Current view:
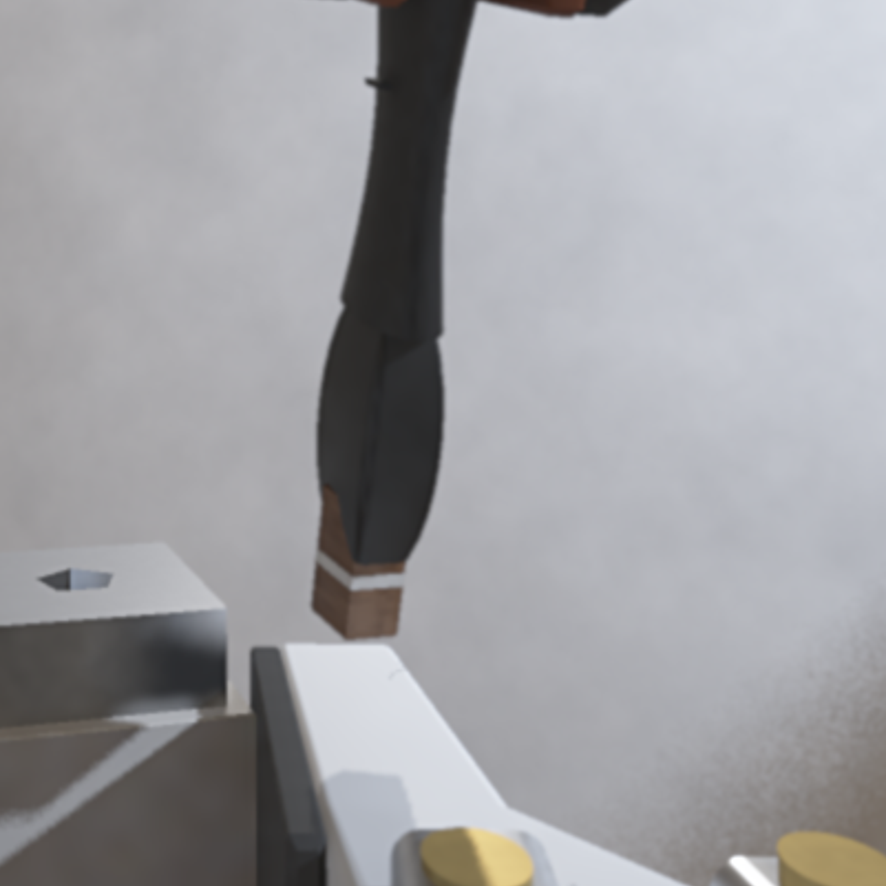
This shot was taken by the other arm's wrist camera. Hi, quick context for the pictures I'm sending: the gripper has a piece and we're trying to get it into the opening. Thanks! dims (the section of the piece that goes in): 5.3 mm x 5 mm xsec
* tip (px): (356, 616)
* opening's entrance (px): (77, 579)
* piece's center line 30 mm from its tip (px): (411, 123)
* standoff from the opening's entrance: 1.7 mm
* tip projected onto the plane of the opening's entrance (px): (356, 646)
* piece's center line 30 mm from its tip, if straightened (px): (345, 117)

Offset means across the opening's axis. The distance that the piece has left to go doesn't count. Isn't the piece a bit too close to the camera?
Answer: Yes

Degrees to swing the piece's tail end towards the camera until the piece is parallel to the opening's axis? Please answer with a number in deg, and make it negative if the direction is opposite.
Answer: -17

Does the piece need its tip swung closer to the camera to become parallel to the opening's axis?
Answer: yes

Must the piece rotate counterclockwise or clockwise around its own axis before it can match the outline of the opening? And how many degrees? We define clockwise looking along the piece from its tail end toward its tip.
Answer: 0 degrees

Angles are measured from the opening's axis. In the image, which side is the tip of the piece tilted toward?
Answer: Left

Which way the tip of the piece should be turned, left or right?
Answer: It should be turned to the right.
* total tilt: 18 degrees
